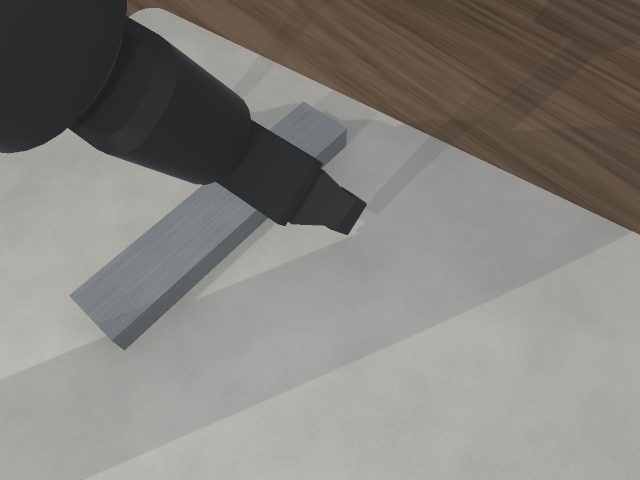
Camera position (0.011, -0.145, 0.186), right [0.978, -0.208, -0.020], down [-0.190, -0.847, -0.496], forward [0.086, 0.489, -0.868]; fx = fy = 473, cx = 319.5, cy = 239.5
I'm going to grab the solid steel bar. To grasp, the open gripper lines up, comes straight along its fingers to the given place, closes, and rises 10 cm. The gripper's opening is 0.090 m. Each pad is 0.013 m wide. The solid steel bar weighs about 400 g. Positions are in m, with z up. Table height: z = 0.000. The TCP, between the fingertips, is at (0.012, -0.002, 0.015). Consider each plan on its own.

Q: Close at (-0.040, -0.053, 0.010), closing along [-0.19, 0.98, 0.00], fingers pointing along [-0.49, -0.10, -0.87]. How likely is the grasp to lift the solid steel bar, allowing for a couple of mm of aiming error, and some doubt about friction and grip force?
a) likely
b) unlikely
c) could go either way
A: b

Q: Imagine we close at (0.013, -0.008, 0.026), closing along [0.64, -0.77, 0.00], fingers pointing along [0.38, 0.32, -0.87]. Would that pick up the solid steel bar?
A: No.

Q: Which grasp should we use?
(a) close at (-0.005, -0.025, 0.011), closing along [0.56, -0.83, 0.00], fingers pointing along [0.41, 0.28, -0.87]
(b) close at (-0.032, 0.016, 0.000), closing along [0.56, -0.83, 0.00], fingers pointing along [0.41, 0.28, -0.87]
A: (a)

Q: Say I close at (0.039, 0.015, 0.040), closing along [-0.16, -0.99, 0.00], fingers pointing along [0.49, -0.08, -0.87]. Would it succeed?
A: No.

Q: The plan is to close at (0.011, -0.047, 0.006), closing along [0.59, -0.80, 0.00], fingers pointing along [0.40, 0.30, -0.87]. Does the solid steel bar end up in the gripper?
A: No.
